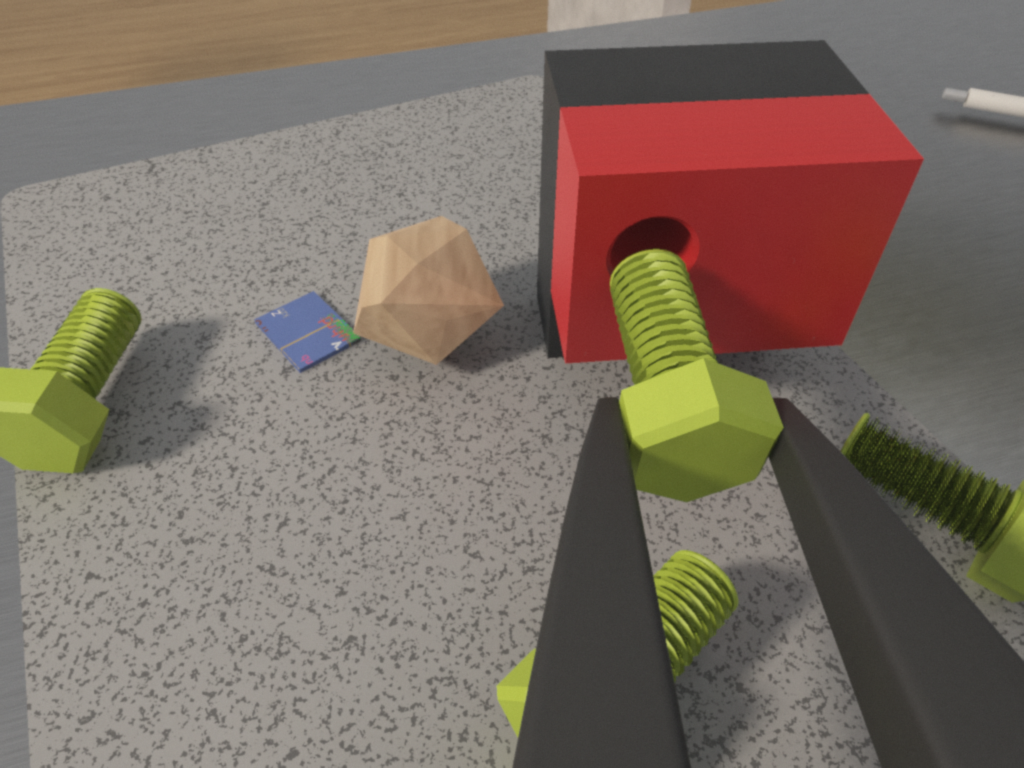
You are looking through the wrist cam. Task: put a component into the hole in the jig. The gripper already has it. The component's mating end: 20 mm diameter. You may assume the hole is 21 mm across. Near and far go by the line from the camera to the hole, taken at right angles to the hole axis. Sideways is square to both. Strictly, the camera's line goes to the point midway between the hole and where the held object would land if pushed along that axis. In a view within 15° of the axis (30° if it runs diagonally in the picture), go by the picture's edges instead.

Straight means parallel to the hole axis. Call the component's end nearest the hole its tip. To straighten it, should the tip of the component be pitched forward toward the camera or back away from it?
The tip should be pitched back away from the camera.
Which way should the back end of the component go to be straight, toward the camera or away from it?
Toward the camera, by 4°.
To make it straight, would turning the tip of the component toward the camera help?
No
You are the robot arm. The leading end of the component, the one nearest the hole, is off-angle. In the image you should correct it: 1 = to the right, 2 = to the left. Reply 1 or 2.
2
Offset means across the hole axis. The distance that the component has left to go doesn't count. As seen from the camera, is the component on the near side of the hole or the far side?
far
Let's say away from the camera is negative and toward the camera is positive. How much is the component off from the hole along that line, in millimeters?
-3.8 mm
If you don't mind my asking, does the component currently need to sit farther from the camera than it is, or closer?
closer
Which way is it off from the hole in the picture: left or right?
Left
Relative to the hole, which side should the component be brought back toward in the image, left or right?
Right
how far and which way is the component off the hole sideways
3.0 mm left
